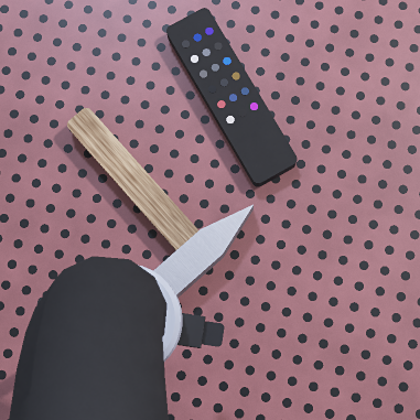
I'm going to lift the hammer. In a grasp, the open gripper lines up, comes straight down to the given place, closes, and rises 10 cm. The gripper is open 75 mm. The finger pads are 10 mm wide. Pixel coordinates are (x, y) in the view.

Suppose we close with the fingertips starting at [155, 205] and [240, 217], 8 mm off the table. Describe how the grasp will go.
A finger hits the hammer on the way in.
